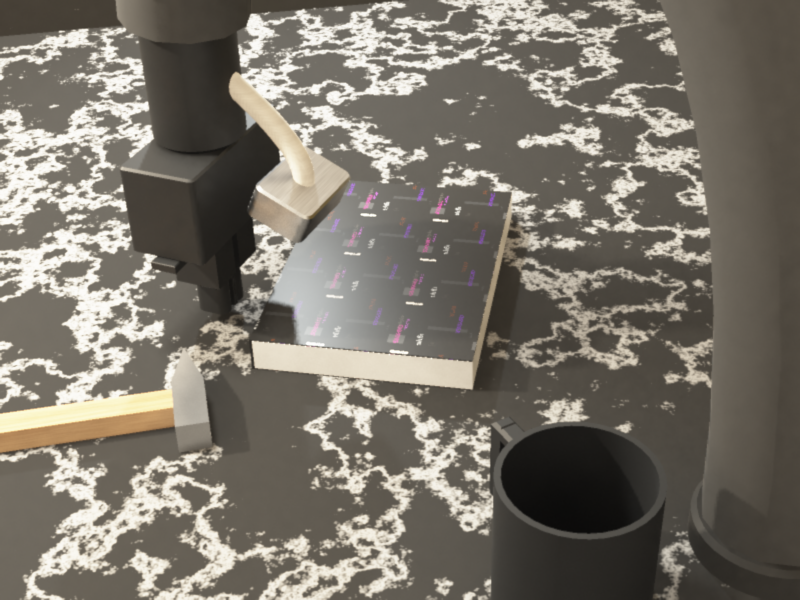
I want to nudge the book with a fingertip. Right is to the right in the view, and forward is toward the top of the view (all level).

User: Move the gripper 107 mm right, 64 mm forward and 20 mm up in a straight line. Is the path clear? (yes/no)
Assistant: no
